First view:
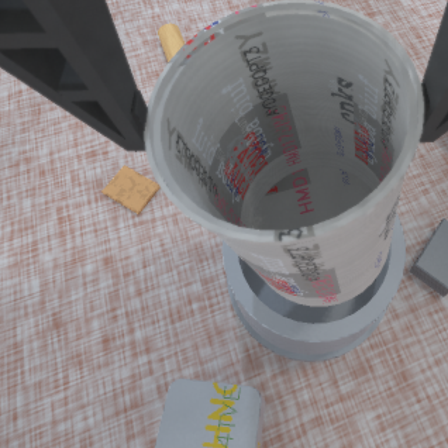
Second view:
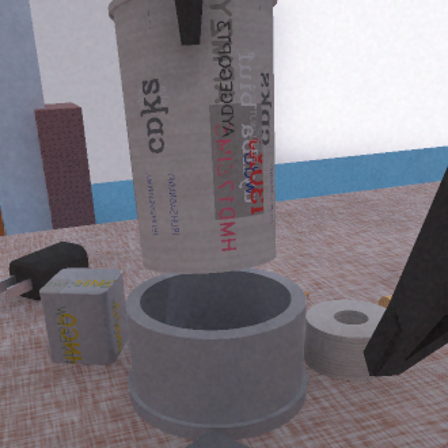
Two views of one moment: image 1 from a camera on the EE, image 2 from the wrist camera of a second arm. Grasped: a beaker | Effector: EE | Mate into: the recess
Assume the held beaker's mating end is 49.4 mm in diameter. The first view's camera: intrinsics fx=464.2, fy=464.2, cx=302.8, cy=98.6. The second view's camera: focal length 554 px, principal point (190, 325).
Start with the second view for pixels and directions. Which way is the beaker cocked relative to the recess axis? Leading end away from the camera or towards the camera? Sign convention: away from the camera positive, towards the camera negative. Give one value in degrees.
-9

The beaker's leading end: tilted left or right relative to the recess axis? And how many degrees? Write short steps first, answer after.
Leading end at (209, 259)
50 mm back along its center line: (199, 116)
If it were straight, that would be at (204, 116)
The difference has a component of 4.9 px left
At about 2.95 px/mm, that's 4.9 / 2.95 = 1.7 mm
Its upper end leans asin(1.7 / 50) = 2° that way, so its leading end points right
So: Right, 2°

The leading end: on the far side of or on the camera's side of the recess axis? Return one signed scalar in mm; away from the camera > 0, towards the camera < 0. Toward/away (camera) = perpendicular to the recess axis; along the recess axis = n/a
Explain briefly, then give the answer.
The second view: leading end at (209, 259), recess at (214, 296)
The first view: leading end at (318, 230), recess at (314, 239)
Let g be the gap along the axis, d the offset away from the second view's camera, and s the offset to the right in the second view
s ≈ -1.8 mm
In the second view it looks 14.0 mm out along the axis: 0.92 g + 0.39 d = 14.0
In the first view it looks 1.1 mm across the axis (right is positive): -0.98 d - 0.21 s = 1.1
Solving: g = 15.5 mm, d = -0.7 mm
So: -0.7

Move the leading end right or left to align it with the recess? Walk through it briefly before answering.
Leading end at (209, 259), recess at (214, 296)
Gap along the axis ≈ 15.5 mm
Pushed straight in, it lands at (210, 297)
Its miss has a component of 4.7 px left
Scale that way ≈ 2.6 px/mm
Offset = 4.7 / 2.6 = 1.8 mm
So: Right
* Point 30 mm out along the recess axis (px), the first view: (318, 209)
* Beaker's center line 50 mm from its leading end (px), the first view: (301, 172)
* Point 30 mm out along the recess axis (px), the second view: (212, 220)
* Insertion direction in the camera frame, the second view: [0.05, 0.90, 0.44]
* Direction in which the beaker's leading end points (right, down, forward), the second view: [0.07, 0.95, 0.30]
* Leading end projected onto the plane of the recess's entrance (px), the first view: (316, 244)

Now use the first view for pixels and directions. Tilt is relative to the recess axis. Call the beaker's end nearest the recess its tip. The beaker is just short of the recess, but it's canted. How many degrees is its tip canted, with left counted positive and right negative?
-8°

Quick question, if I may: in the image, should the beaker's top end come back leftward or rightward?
It should come back 8° rightward.

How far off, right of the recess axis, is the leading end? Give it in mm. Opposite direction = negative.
1.1

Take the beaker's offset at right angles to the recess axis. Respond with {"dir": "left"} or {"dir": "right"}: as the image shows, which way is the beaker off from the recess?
{"dir": "right"}
